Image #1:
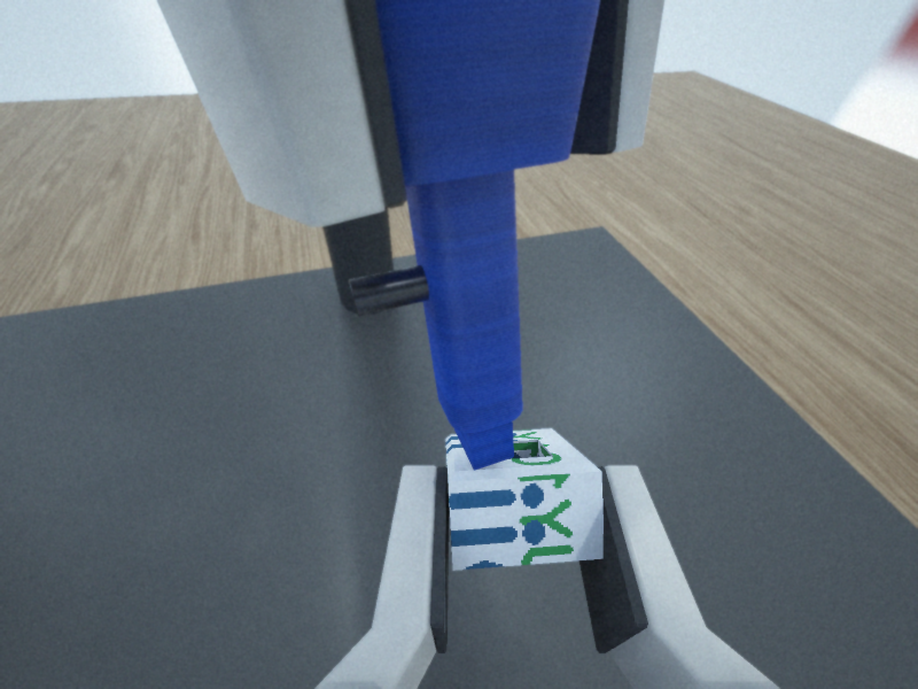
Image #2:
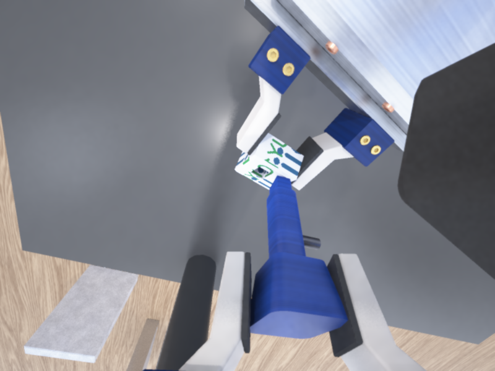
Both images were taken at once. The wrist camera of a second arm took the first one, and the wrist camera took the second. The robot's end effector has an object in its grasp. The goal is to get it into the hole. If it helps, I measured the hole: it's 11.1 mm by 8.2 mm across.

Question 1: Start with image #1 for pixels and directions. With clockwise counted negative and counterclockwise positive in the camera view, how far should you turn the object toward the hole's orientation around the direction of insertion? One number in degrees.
-13°
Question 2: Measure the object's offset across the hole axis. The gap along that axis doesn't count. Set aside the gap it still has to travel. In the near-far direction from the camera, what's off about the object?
It's too near the camera.
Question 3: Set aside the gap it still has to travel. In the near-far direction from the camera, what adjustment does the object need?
Move it farther from the camera.
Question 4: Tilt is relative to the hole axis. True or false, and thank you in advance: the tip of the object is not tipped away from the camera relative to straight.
False
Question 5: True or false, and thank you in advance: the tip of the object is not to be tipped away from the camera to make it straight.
True
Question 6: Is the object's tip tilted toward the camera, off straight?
No.
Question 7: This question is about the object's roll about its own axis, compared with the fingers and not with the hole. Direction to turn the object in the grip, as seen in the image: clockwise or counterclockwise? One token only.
counterclockwise
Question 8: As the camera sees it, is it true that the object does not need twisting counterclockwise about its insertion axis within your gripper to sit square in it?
No
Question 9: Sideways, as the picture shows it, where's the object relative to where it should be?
Too far left
